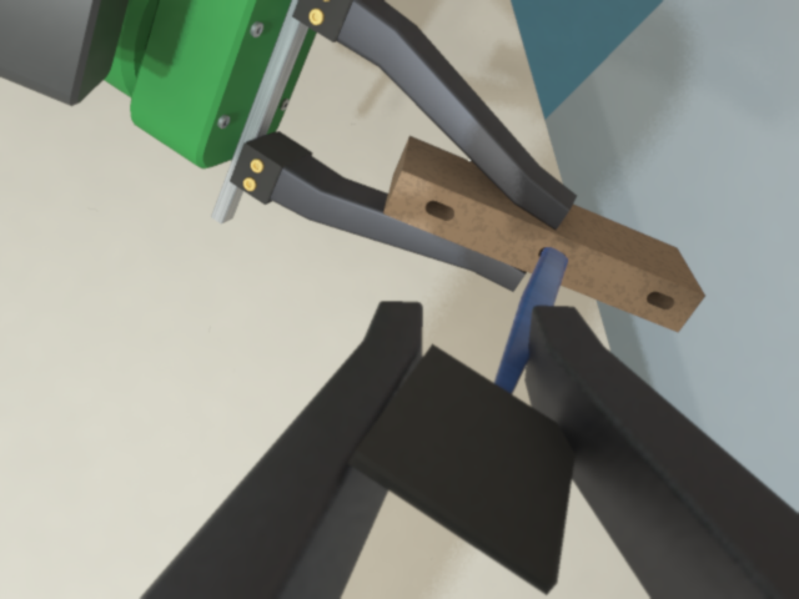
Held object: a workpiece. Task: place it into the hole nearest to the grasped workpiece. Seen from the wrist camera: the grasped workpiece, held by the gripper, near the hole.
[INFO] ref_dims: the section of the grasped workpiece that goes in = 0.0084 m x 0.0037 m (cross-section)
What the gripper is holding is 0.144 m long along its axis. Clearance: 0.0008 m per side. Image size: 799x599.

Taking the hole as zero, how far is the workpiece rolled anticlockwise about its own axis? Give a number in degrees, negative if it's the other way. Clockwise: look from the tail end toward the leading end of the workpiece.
-4
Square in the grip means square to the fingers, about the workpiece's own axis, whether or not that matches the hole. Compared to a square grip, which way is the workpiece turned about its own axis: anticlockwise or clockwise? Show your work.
Across its leading end, its midline runs from (549, 249) to (563, 257)
Square in the fingers, that would run from (548, 252) to (564, 254)
So it's rolled about 27° clockwise
Answer: clockwise
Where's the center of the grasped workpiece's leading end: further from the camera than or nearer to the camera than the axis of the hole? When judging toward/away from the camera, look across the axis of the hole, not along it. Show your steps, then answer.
Leading end at (556, 253), hole at (552, 256)
Gap along the axis ≈ 11.2 mm
Pushed straight in, it lands at (552, 238)
Its miss has a component of 18.1 px nearer to the camera
Scale that way ≈ 2.72 px/mm
Offset = 18.1 / 2.72 = 6.7 mm
Answer: nearer
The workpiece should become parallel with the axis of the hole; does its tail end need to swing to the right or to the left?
right
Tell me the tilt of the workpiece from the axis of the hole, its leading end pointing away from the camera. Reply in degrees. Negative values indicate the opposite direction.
15
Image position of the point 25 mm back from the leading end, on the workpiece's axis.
(548, 274)
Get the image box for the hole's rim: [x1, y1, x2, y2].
[538, 247, 567, 266]
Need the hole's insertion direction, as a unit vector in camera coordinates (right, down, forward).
[0.08, -0.50, 0.86]
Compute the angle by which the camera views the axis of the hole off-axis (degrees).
28
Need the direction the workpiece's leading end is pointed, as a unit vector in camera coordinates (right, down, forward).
[0.30, -0.30, 0.91]
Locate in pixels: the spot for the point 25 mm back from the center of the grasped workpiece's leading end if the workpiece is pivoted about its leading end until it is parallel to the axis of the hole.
(566, 293)
